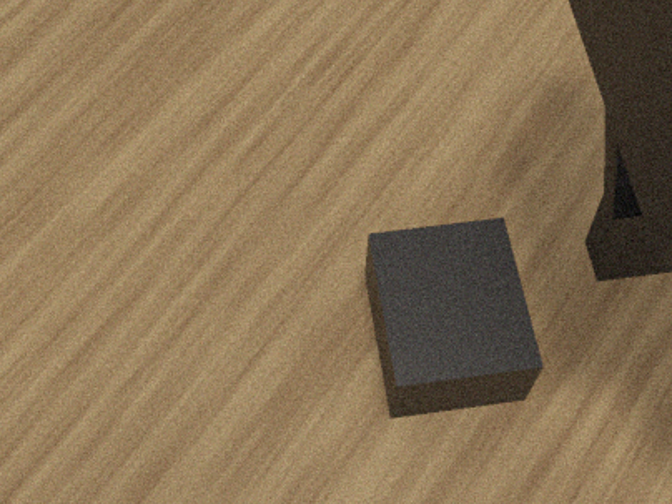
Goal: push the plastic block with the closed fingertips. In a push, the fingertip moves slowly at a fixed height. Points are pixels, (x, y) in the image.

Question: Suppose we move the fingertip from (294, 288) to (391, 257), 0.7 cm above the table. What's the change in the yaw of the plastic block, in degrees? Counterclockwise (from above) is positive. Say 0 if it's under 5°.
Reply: -29
